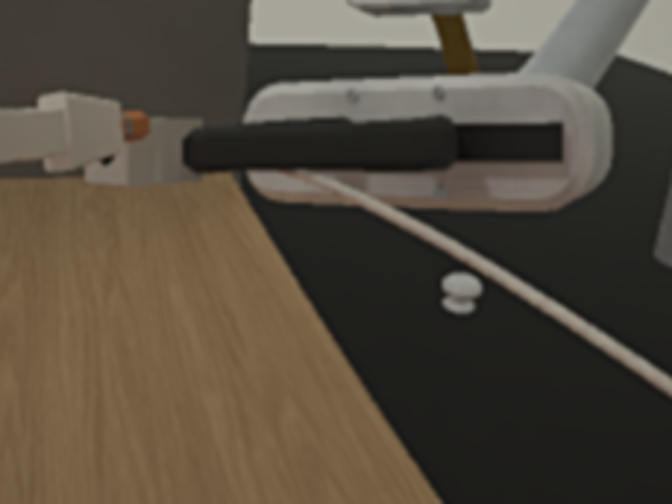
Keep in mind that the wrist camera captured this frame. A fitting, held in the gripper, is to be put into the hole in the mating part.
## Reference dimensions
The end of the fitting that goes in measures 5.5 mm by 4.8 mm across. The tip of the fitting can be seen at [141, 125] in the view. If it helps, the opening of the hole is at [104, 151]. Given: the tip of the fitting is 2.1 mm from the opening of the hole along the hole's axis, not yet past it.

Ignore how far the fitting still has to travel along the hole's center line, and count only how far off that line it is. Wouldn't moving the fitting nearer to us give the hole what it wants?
No
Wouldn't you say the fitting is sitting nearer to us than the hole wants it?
Yes
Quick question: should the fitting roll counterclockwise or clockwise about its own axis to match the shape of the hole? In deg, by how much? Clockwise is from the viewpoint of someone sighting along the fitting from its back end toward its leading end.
Unclear from this view: probably between 10° clockwise and 27° counterclockwise. I'd look again from closer, or from another side.
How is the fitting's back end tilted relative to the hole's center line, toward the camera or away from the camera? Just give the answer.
Away
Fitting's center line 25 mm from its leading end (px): [31, 134]
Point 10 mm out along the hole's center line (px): [66, 152]
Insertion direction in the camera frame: [0.48, 0.03, 0.88]
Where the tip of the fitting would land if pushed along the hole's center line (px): [149, 125]
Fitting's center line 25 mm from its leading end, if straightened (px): [35, 124]
